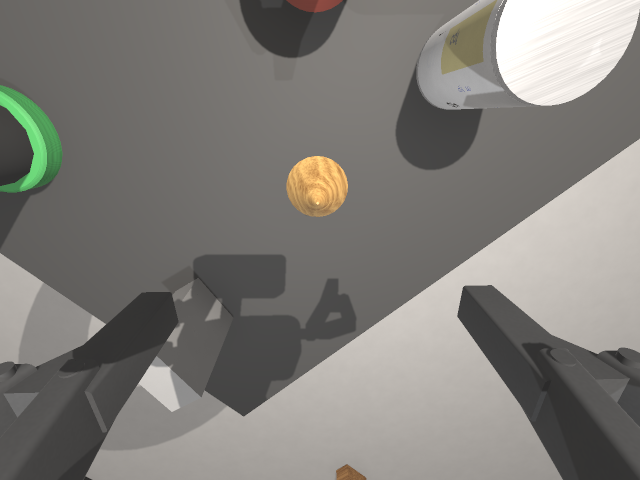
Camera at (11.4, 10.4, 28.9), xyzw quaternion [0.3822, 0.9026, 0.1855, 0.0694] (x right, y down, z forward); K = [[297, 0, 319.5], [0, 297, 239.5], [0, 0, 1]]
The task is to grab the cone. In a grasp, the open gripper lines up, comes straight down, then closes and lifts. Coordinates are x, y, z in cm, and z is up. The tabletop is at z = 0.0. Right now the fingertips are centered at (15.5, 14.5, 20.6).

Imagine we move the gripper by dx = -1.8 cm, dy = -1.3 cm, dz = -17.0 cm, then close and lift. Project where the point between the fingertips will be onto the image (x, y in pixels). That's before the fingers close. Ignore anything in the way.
(319, 162)

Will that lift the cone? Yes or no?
No

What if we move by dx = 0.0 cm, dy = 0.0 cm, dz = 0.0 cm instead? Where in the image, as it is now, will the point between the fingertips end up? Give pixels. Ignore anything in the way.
(318, 305)

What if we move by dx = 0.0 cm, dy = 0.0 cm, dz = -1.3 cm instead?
(317, 284)

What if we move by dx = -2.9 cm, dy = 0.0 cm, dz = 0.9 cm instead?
(389, 261)

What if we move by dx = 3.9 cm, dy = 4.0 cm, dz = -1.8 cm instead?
(322, 384)

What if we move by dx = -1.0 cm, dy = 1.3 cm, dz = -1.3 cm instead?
(359, 288)

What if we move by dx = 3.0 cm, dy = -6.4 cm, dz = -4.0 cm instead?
(161, 204)

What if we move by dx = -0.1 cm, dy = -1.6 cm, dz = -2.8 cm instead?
(291, 240)

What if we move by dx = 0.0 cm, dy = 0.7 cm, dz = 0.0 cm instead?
(333, 317)
